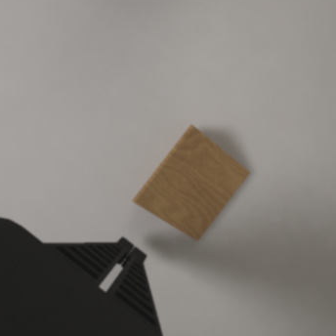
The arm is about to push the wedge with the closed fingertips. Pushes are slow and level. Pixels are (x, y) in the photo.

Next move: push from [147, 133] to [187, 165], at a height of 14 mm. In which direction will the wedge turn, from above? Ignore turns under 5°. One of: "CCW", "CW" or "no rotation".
CW

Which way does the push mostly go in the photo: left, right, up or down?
right
